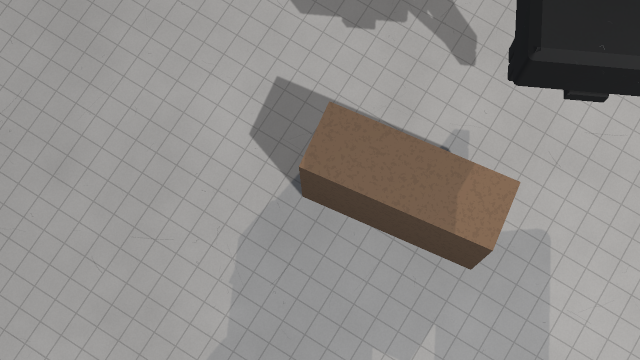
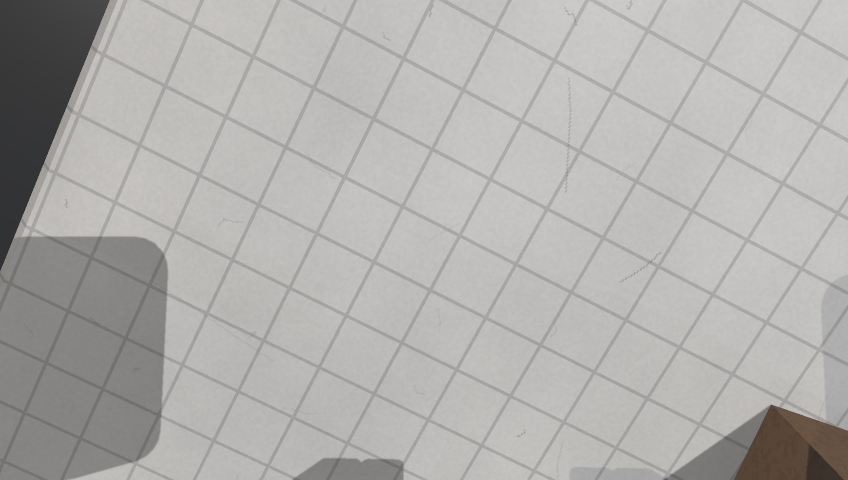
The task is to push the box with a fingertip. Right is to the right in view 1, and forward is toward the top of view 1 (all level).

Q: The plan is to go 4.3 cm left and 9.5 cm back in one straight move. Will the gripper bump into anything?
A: Yes.
